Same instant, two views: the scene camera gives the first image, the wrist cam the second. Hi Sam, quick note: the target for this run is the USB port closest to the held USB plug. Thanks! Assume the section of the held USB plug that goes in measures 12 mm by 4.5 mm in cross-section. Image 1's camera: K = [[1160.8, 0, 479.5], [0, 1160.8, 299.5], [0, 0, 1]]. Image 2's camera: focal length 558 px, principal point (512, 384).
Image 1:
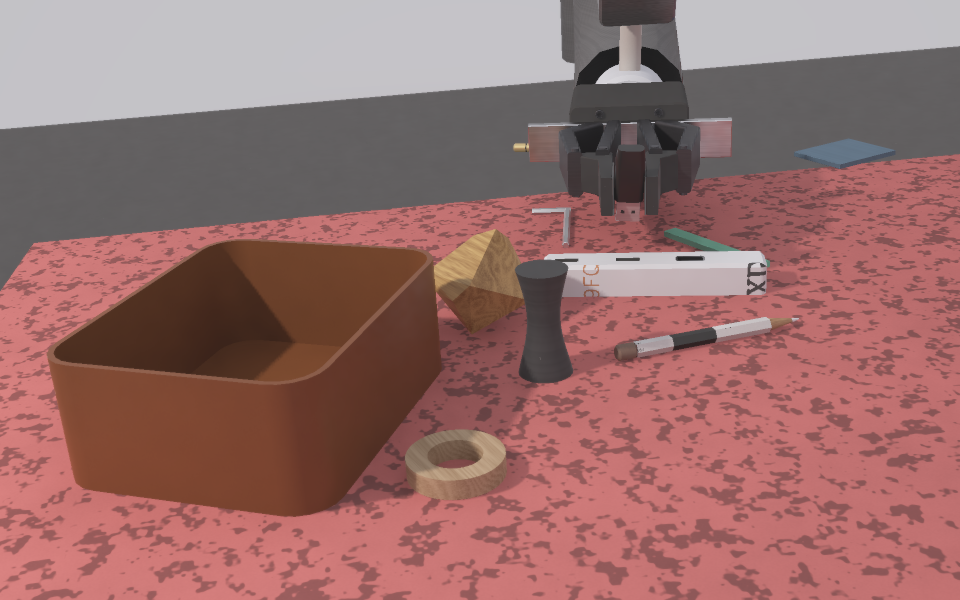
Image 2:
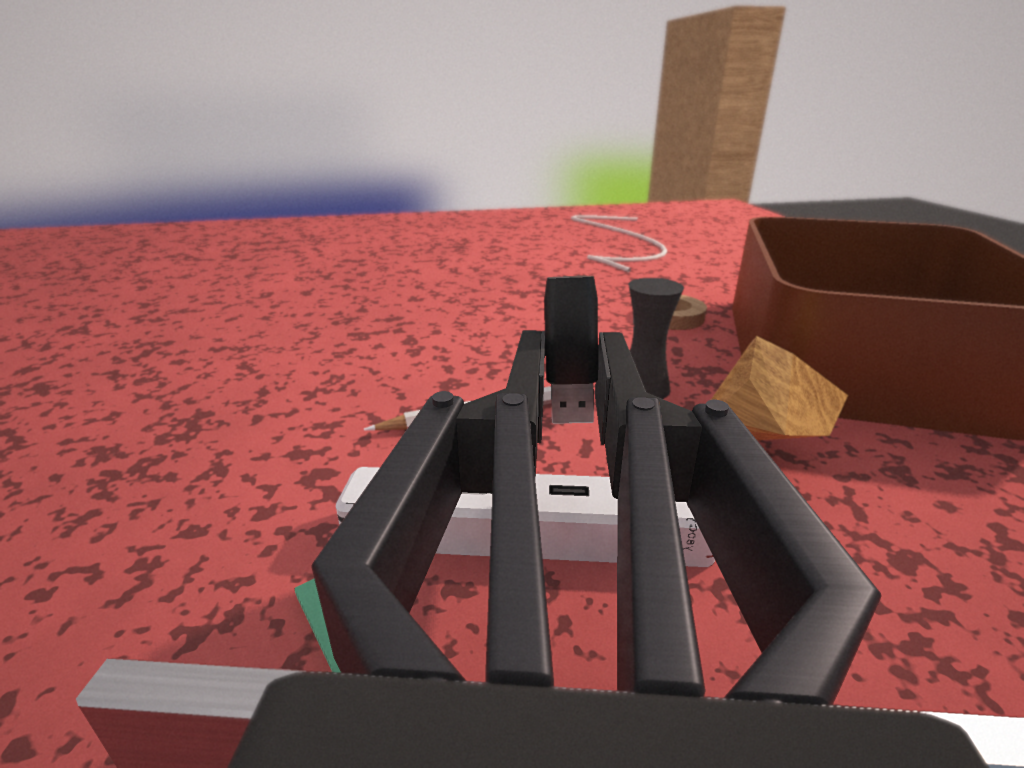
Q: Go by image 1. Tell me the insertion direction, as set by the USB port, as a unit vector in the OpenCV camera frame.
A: [0.06, 0.92, 0.38]
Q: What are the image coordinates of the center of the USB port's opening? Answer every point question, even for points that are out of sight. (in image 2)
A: (569, 490)
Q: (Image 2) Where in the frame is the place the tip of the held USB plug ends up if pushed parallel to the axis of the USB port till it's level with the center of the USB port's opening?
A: (569, 484)
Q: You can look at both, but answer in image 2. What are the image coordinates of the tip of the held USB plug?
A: (572, 421)
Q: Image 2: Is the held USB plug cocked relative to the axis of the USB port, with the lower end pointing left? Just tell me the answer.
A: No
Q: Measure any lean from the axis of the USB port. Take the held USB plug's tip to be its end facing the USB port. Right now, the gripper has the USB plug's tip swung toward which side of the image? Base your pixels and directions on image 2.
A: Right
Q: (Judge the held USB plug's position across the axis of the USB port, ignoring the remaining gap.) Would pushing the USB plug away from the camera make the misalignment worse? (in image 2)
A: Yes
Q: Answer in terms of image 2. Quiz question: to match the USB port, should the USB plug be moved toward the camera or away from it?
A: Toward it
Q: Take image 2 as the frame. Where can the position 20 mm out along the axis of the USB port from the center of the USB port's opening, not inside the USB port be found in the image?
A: (572, 435)
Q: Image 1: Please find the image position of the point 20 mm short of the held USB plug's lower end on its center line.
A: (629, 185)
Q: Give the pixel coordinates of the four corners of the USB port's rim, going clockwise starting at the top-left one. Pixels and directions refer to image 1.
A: (616, 257), (639, 257), (639, 260), (616, 261)
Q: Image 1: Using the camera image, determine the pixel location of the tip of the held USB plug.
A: (627, 219)
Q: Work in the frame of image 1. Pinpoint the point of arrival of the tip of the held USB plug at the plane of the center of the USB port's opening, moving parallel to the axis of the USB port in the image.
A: (627, 261)
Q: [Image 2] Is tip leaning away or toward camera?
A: toward
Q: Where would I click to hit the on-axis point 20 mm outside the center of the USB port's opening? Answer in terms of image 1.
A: (627, 222)
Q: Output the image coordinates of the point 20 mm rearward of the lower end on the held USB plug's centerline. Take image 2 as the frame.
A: (571, 353)
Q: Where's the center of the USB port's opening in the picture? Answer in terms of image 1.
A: (628, 259)
